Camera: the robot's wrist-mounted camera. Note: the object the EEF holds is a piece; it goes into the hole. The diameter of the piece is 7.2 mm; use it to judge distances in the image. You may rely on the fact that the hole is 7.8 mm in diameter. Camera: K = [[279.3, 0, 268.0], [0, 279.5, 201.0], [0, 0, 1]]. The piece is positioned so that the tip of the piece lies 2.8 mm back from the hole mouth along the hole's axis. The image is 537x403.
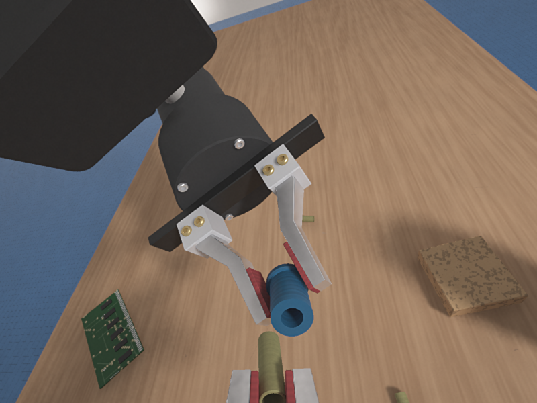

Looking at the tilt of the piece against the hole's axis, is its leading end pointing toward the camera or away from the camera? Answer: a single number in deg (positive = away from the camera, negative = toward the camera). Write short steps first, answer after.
Leading end at (268, 340)
20 mm back along its center line: (272, 394)
If it were straight, that would be at (269, 393)
The difference has a component of 0.6 px away from the camera
At about 3.01 px/mm, that's 0.6 / 3.01 = 0.2 mm
Its back end leans asin(0.2 / 20) = 1° that way, so its leading end points toward the camera
Answer: -1
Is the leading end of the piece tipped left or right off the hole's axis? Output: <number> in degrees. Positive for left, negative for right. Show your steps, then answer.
Leading end at (268, 340)
20 mm back along its center line: (272, 394)
If it were straight, that would be at (269, 393)
The difference has a component of 3.1 px right
At about 3.71 px/mm, that's 3.1 / 3.71 = 0.8 mm
Its back end leans asin(0.8 / 20) = 2° that way, so its leading end points left
Answer: +2
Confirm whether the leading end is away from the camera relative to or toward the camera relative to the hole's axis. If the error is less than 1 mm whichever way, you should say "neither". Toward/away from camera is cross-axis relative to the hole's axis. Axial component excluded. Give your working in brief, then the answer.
Leading end at (268, 340), hole at (292, 317)
Gap along the axis ≈ 2.8 mm
Pushed straight in, it lands at (268, 334)
Its miss has a component of 15.0 px away from the camera
Scale that way ≈ 2.5 px/mm
Offset = 15.0 / 2.5 = 6.0 mm
Answer: away
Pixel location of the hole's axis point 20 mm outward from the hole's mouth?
(298, 364)
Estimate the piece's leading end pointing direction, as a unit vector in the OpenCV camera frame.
[-0.05, -0.24, 0.97]
